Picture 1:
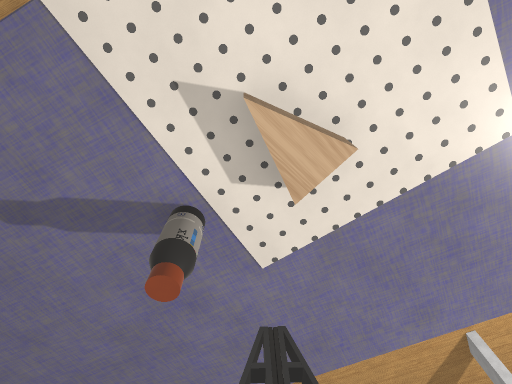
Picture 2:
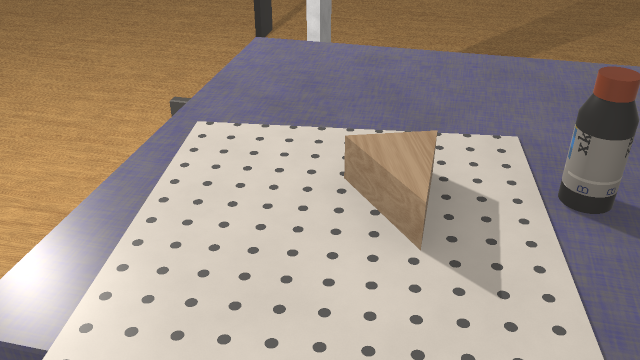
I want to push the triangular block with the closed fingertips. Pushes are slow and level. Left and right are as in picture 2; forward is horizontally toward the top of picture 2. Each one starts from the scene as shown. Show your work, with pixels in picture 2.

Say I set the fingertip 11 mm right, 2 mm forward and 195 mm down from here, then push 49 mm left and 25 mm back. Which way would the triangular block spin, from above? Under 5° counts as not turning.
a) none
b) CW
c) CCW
Center of mass: (399, 175)
Path: (469, 194) to (410, 212)
Looking along the push, its line passes 27 mm left of the center of mass.
Pushing on the left turns it clockwise.
Answer: b

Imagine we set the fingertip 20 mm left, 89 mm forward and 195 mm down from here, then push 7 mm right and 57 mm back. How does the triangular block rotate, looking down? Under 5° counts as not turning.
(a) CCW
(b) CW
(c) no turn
Center of mass: (399, 175)
Path: (414, 142) to (431, 175)
Looking along the push, its line passes 34 mm left of the center of mass.
Pushing on the left turns it clockwise.
Answer: b
